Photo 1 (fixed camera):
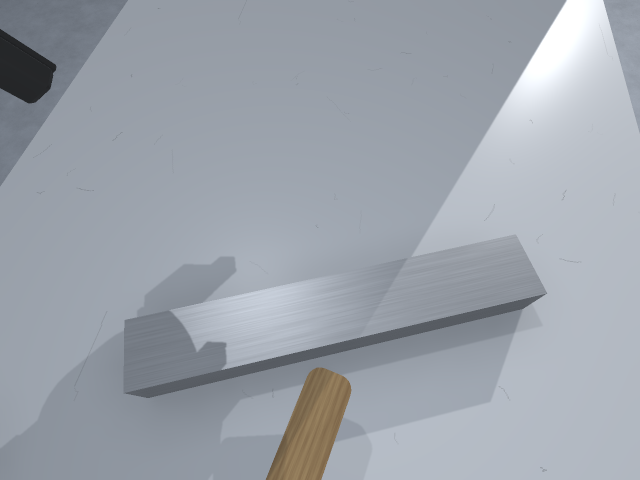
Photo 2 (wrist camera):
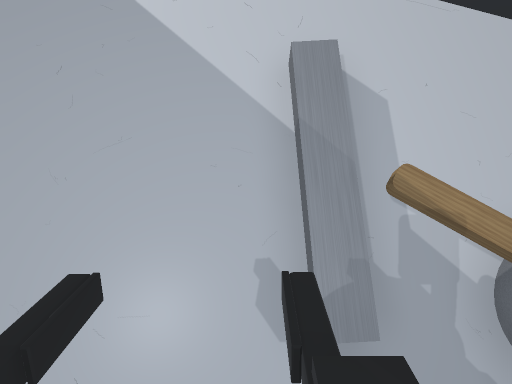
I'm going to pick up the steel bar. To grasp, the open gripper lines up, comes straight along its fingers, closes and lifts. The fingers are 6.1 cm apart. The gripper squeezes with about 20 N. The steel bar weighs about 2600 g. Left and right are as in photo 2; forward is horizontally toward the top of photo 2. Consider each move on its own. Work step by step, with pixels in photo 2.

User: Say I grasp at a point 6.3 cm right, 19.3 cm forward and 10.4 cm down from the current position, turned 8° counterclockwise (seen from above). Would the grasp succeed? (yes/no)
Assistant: Open fingertips: [272, 35] and [349, 25]
Their height above the table: 6.6 cm
Way in: clear.
Between the pads: nothing. They close 3.7 cm short of it.
Answer: no

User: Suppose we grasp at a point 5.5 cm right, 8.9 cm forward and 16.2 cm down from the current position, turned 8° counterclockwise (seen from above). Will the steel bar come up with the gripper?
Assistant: Open fingertips: [261, 185] and [331, 175]
Their height above the table: 0.8 cm
Way in: a finger hits the steel bar at [344, 188].
Answer: No.
